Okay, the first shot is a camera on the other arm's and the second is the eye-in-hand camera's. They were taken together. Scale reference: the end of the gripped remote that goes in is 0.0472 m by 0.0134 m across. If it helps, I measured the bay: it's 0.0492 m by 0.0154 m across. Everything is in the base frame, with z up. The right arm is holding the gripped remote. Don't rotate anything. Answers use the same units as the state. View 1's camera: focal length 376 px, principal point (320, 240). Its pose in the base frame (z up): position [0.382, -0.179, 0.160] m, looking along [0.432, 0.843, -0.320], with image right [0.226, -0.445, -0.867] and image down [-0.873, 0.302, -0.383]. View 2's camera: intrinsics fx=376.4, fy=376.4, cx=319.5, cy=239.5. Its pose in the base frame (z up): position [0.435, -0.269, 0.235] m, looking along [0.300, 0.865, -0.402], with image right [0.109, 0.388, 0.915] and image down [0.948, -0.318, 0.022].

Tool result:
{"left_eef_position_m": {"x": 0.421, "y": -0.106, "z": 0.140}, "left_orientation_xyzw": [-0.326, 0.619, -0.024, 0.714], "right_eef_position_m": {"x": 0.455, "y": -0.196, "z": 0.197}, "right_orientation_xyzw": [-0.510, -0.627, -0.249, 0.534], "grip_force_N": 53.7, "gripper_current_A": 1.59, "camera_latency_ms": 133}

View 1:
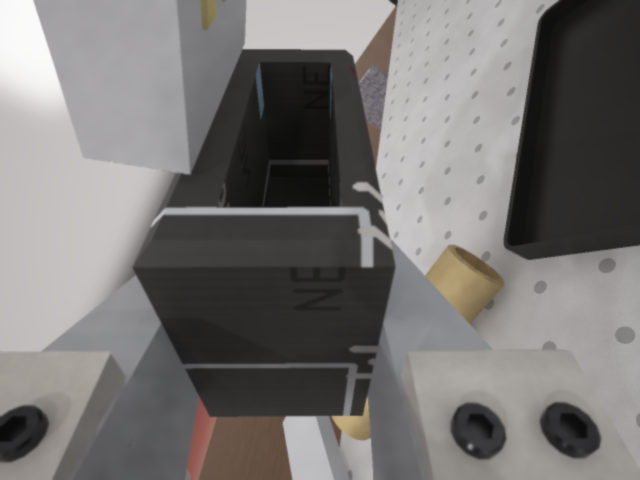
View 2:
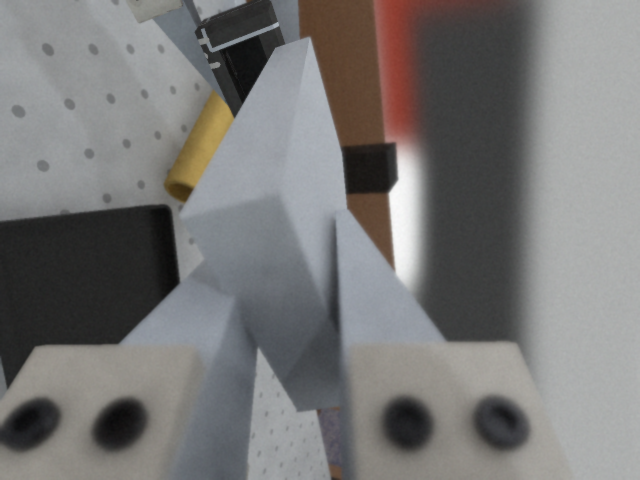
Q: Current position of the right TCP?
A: {"x": 0.455, "y": -0.196, "z": 0.197}
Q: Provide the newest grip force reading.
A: 53.7 N
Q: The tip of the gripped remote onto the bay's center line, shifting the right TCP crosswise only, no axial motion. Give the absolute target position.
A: {"x": 0.455, "y": -0.206, "z": 0.181}
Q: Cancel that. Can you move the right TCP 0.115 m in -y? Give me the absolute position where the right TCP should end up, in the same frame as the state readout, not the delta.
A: {"x": 0.455, "y": -0.311, "z": 0.197}
